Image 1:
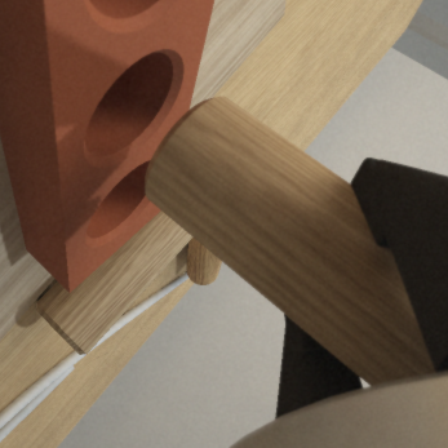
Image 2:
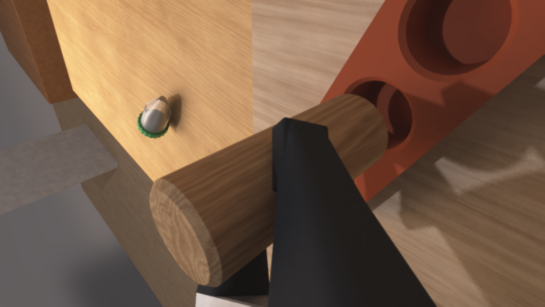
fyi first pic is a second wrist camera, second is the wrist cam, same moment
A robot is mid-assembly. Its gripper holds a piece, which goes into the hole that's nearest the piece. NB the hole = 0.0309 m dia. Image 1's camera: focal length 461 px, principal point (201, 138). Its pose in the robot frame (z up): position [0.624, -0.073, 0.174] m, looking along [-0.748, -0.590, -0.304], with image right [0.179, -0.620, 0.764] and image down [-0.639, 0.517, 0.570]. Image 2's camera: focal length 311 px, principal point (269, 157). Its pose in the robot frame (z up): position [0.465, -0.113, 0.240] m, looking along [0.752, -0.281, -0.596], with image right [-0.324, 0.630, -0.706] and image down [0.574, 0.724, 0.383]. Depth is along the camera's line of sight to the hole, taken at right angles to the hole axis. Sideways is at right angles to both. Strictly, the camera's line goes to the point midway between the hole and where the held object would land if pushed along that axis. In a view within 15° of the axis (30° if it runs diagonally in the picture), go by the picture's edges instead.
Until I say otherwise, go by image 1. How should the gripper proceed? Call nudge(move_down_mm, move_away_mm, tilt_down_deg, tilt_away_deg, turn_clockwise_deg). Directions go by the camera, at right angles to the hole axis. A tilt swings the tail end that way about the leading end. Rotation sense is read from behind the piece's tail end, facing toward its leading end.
nudge(0.1, 0.2, 0, 0, 0)
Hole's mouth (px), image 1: (137, 110)
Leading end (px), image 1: (183, 145)
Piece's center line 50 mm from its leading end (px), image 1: (366, 285)
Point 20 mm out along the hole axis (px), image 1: (199, 157)
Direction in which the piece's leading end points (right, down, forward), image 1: [-0.76, -0.57, 0.30]
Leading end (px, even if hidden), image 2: (354, 130)
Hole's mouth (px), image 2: (373, 117)
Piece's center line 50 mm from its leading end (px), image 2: (264, 184)
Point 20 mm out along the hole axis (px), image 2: (347, 133)
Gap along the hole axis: 15 mm
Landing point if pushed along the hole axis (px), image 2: (373, 118)
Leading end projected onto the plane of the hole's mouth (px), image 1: (137, 110)
